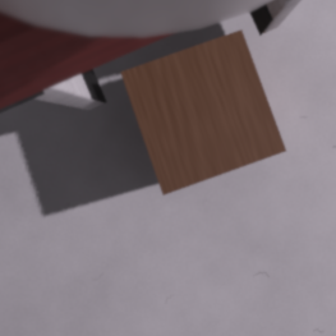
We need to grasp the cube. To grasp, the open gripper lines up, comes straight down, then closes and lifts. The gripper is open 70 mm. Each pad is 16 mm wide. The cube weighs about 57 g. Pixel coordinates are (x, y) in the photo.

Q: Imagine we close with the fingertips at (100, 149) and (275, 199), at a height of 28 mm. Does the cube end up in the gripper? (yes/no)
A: no
